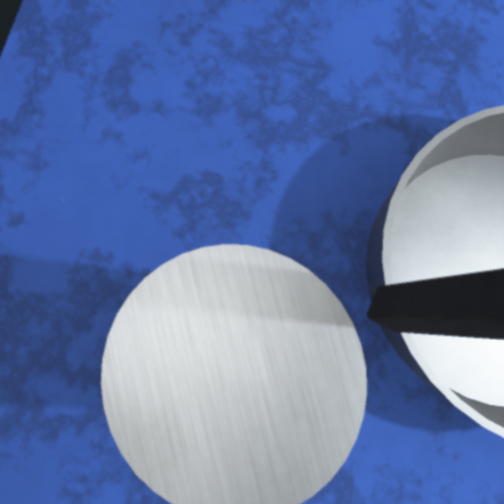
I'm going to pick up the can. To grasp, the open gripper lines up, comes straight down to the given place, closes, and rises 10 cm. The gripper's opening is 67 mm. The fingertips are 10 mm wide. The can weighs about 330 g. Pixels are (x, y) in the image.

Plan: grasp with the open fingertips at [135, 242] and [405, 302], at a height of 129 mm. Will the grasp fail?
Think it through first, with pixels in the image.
Way in: clear.
Between the pads: nothing. They close 7 mm short of it.
Answer: Yes.
